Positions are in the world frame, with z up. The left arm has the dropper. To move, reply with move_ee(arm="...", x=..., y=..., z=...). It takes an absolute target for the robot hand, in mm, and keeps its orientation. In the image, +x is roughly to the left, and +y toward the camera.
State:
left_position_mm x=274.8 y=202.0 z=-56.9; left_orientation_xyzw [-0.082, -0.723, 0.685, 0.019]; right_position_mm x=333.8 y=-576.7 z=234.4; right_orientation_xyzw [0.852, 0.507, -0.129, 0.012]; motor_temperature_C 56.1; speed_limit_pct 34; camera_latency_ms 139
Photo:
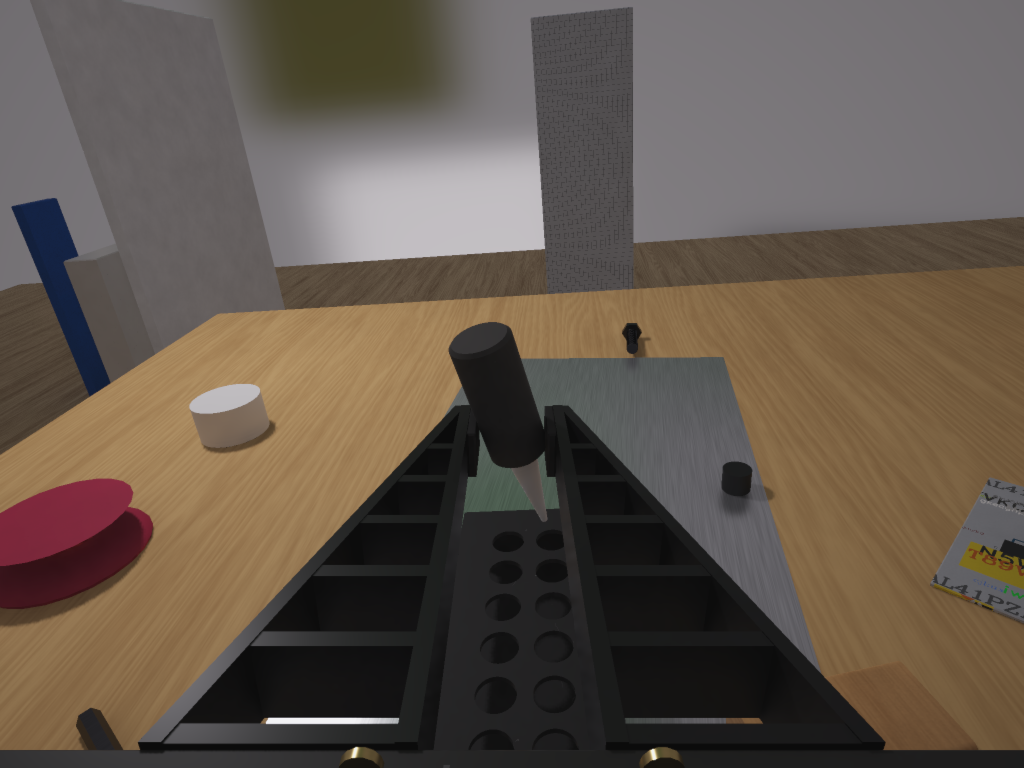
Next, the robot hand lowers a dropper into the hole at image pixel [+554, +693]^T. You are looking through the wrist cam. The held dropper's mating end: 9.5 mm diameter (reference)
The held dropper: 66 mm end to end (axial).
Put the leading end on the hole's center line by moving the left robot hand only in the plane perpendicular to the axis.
move_ee(arm="left", x=277.3, y=211.1, z=-56.9)

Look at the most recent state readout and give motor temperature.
56.1 C
